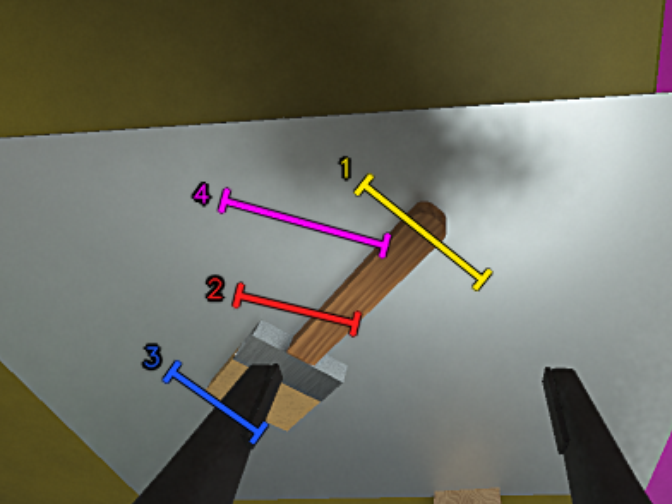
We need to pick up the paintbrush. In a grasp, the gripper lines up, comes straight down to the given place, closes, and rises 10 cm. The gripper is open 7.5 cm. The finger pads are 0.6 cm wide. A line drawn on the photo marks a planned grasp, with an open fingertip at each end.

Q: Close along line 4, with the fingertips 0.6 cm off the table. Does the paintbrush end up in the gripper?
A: No
